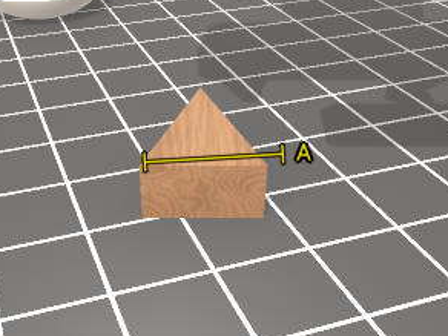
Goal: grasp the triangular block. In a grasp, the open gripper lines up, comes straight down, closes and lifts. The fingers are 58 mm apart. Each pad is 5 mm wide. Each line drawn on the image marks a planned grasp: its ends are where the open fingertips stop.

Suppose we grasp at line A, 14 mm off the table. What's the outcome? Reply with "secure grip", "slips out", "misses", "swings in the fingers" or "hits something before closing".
secure grip
